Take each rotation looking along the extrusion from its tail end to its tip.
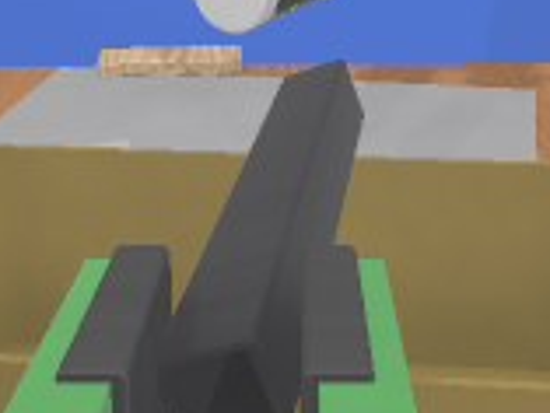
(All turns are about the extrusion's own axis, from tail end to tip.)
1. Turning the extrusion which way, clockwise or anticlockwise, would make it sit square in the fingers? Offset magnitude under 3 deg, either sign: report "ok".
Clockwise
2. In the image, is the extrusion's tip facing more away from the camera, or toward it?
Away
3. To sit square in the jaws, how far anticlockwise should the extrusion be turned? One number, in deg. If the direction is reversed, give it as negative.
-20
